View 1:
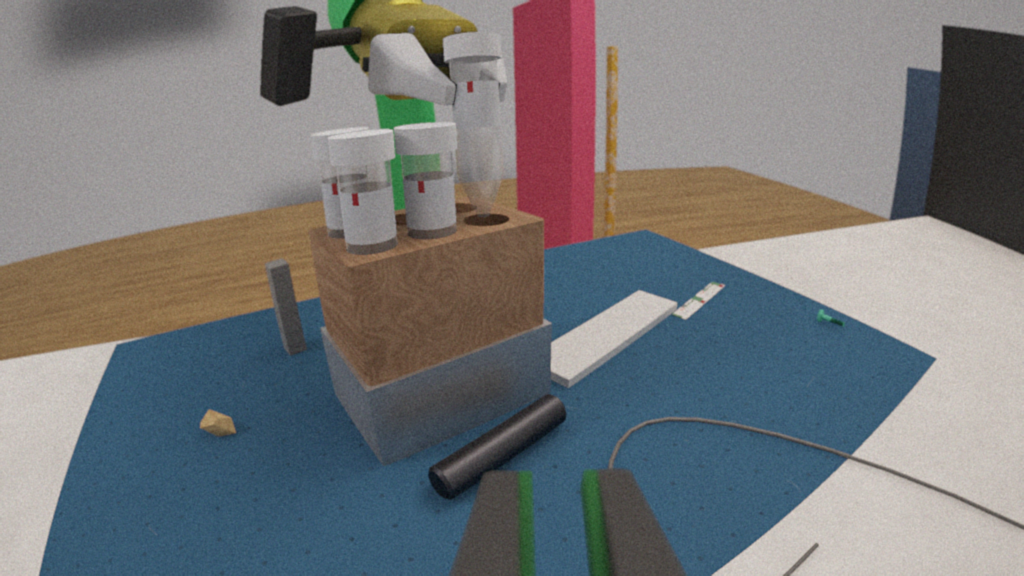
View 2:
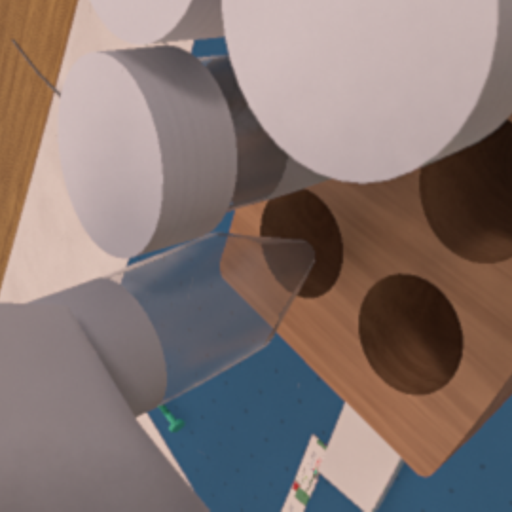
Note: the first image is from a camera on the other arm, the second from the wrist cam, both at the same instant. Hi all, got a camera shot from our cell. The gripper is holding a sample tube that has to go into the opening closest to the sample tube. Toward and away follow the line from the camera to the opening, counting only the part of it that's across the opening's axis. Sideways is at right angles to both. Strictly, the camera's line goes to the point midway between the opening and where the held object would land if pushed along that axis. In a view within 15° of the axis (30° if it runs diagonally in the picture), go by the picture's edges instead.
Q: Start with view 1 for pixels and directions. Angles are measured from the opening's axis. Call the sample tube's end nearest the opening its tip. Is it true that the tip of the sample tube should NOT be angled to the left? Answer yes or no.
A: no

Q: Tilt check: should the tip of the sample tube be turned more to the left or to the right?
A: left

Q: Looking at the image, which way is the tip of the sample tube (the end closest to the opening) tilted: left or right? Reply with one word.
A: right

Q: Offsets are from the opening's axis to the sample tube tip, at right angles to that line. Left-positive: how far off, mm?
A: 1.6 mm

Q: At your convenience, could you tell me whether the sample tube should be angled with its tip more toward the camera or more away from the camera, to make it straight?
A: Away

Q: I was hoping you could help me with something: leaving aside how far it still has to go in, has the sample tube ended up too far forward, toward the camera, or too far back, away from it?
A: back

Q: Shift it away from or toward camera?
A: Toward

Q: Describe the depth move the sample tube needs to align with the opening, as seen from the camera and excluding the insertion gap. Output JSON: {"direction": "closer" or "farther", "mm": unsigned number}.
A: {"direction": "closer", "mm": 3.1}
